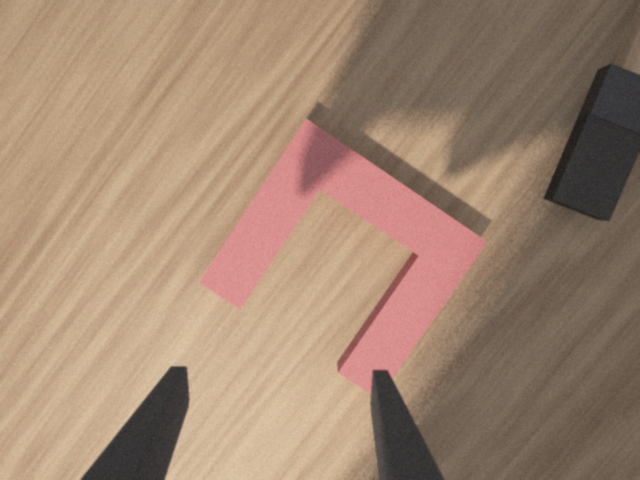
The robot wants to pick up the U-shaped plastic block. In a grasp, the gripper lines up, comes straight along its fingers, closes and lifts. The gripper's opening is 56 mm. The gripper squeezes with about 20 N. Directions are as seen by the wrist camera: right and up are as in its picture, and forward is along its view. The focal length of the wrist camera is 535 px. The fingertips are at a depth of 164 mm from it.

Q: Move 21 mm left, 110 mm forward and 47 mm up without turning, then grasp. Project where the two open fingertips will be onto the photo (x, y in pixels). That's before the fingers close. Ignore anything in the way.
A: (200, 233) and (309, 235)

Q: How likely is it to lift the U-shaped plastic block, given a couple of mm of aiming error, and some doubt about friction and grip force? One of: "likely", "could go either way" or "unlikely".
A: likely

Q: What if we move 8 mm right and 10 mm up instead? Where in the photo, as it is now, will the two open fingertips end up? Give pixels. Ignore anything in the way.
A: (214, 352) and (397, 355)

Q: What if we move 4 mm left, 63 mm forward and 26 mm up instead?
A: (215, 282) and (347, 284)

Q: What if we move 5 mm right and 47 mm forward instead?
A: (230, 351) and (372, 354)

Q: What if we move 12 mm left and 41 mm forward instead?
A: (183, 355) and (329, 357)

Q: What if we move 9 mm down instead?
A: (188, 414) and (371, 417)

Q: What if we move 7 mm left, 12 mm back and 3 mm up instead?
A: (151, 383) and (348, 387)

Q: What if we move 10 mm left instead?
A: (154, 383) and (337, 386)

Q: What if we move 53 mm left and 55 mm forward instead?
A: (90, 347) and (228, 350)
